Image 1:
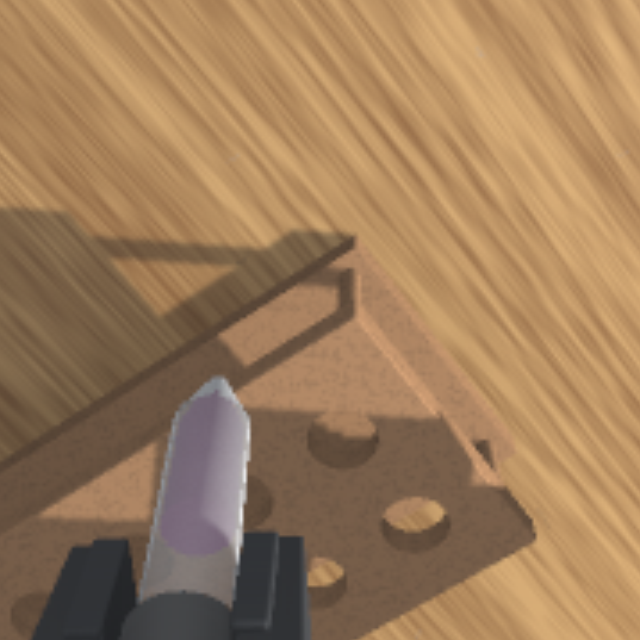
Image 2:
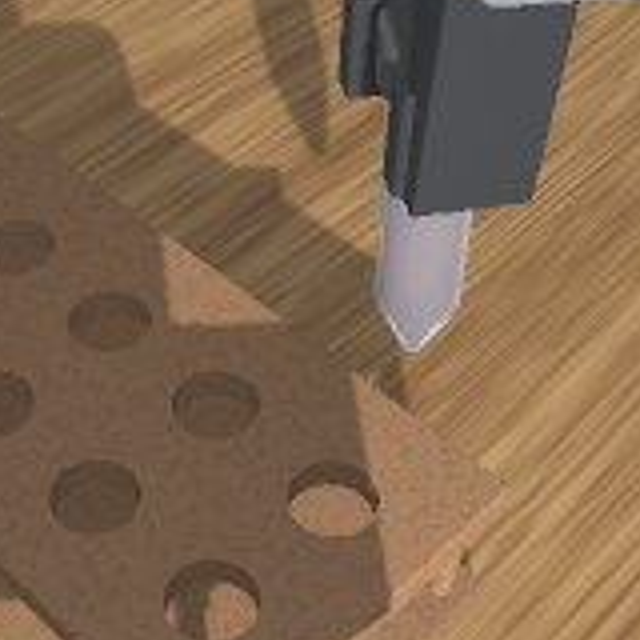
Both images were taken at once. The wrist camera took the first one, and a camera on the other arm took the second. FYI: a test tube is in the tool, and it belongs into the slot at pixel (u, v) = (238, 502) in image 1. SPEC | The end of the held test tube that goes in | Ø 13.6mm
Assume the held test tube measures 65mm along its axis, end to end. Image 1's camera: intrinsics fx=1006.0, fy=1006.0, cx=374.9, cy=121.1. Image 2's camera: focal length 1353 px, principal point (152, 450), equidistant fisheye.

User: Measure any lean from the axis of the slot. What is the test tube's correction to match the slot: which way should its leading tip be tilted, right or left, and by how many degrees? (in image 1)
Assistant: Right, 3 degrees
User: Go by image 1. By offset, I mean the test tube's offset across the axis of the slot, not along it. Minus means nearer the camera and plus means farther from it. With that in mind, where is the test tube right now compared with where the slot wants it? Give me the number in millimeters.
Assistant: -32 mm
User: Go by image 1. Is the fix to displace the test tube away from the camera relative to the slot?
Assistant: Yes
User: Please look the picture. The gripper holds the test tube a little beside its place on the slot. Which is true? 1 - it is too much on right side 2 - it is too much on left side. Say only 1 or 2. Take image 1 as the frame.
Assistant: 2
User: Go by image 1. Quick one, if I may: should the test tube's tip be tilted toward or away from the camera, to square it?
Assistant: Away
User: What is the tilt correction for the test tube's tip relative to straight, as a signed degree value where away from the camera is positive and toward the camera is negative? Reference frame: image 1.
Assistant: +2°
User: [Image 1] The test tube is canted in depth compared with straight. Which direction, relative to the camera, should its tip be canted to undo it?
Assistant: Away from the camera
